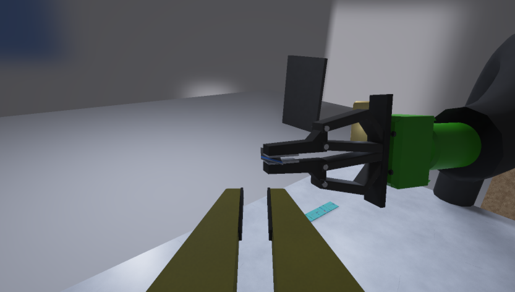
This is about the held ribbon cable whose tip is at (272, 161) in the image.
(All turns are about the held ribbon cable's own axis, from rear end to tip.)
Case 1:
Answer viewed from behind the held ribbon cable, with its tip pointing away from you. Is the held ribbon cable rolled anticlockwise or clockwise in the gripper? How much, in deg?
anticlockwise, 16°
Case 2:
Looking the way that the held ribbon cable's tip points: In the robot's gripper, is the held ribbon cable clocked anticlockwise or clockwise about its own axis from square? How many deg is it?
anticlockwise, 16°
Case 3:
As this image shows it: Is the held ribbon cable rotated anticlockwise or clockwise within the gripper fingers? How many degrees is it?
clockwise, 16°
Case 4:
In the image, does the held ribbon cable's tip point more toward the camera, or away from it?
toward
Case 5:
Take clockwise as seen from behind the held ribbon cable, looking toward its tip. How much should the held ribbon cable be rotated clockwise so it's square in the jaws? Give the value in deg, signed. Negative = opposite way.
+16
